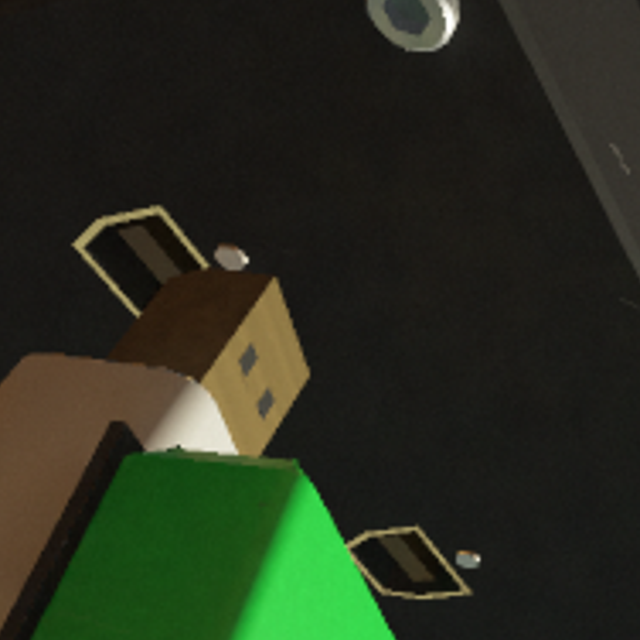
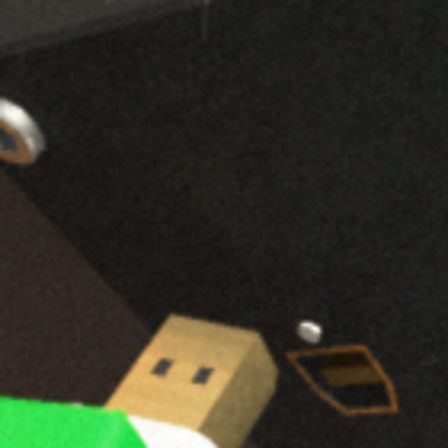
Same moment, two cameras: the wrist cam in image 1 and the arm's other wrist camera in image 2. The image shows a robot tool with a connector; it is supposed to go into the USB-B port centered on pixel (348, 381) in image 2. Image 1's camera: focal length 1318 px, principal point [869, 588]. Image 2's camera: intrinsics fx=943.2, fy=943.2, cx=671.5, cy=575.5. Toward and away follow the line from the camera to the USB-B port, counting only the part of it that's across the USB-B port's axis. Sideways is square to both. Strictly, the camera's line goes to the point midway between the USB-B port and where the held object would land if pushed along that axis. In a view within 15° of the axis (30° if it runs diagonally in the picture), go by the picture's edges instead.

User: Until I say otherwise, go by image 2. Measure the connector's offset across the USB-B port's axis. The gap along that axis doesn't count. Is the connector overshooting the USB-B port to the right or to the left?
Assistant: left
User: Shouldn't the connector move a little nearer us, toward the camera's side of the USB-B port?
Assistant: No
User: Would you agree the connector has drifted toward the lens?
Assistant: Yes
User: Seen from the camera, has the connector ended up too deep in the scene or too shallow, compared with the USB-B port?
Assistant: Too shallow
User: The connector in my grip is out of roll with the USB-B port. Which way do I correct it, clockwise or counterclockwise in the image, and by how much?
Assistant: Counterclockwise, by 19°.
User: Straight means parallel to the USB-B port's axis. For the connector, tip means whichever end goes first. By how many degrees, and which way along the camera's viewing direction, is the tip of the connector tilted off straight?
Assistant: 3° toward the camera
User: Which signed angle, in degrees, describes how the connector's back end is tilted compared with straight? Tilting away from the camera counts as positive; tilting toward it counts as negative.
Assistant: +3°
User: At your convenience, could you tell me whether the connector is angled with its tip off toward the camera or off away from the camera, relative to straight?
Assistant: Toward
